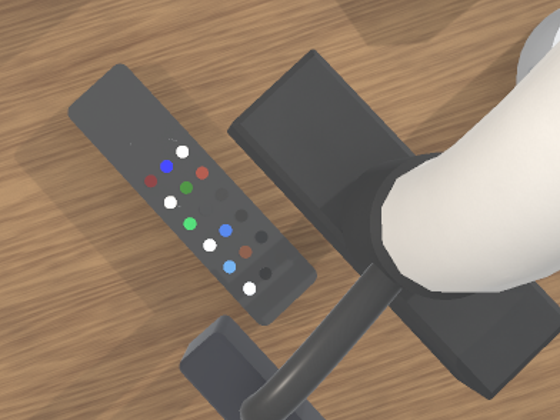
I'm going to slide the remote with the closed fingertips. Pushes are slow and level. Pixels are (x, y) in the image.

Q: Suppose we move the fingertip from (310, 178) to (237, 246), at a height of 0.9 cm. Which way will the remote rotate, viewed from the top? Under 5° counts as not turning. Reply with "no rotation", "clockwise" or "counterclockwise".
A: clockwise
